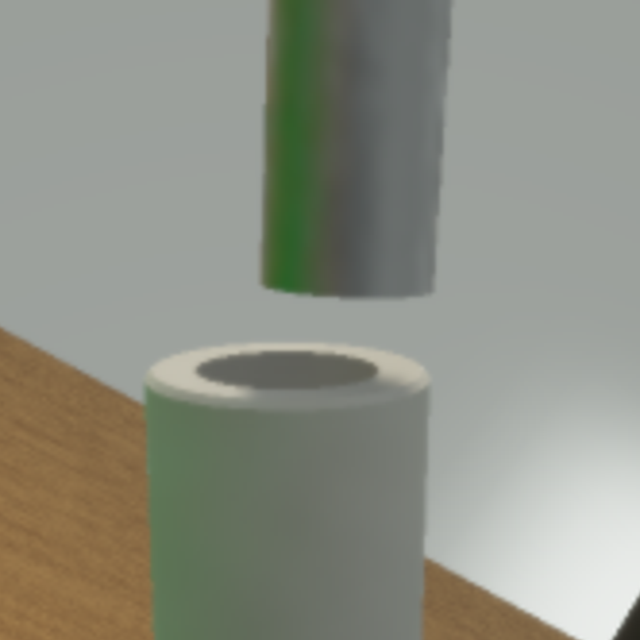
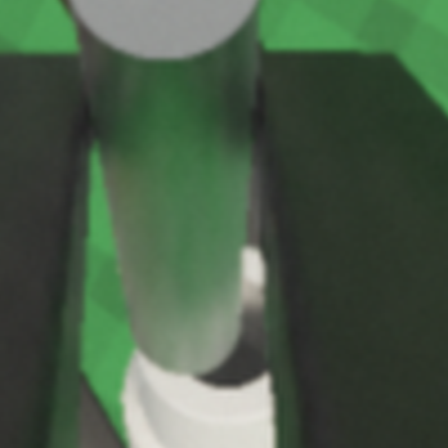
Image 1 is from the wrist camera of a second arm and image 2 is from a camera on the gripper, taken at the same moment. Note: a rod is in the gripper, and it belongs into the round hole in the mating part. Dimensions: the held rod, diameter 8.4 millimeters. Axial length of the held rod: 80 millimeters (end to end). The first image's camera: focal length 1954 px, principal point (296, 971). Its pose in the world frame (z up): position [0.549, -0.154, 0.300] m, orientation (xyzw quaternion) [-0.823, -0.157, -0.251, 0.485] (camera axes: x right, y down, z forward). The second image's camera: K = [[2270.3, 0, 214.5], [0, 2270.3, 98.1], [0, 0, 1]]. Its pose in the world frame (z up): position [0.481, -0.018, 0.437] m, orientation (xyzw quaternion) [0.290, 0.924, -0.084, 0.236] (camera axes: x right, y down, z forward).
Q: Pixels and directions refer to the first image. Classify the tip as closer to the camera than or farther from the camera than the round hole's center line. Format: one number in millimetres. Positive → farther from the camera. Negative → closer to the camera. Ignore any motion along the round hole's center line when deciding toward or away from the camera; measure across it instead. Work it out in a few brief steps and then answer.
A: The first image: tip at (346, 287), round hole at (287, 369)
The second image: tip at (185, 321), round hole at (227, 331)
Let g be the gap along the axis, d the offset away from the first image's camera, and s the offset to the right in the first image
s ≈ 2.9 mm
In the first image it looks 3.8 mm out along the axis: 0.98 g + 0.2 d = 3.8
In the second image it looks 0.6 mm out along the axis: 0.24 g - 0.81 d - 0.53 s = 0.6
Solving: g = 4.2 mm, d = -1.4 mm
Answer: -1.4
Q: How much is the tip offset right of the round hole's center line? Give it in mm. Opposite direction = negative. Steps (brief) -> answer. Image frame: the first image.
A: Tip at (346, 287), round hole at (287, 369)
Gap along the axis ≈ 4.2 mm
Pushed straight in, it lands at (345, 375)
Its miss has a component of 58.8 px right
Scale that way ≈ 20.21 px/mm
Offset = 58.8 / 20.21 = 2.9 mm
Answer: 2.9
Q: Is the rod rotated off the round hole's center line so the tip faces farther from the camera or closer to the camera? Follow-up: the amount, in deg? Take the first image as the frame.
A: closer, 3°
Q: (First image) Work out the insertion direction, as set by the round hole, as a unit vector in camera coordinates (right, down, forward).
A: [0.00, 0.88, 0.48]
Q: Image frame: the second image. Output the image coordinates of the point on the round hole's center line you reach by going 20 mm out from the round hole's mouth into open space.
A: (231, 261)
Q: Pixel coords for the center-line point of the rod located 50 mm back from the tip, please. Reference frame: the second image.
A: (174, 149)
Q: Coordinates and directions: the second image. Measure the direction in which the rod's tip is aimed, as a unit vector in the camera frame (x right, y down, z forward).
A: [0.00, 0.28, 0.96]
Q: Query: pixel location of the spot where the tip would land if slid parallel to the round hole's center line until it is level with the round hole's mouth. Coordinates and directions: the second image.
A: (185, 334)
